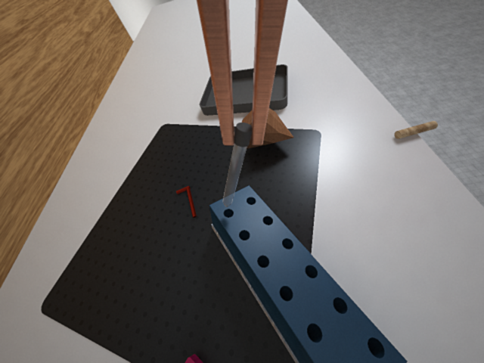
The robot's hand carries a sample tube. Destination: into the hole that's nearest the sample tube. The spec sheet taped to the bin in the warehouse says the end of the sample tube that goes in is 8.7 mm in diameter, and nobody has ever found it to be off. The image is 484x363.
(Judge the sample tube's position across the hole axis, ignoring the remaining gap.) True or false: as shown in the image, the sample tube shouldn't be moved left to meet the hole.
True

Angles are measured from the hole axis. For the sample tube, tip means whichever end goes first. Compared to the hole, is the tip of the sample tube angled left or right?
Left.

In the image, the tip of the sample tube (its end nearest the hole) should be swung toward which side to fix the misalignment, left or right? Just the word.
right
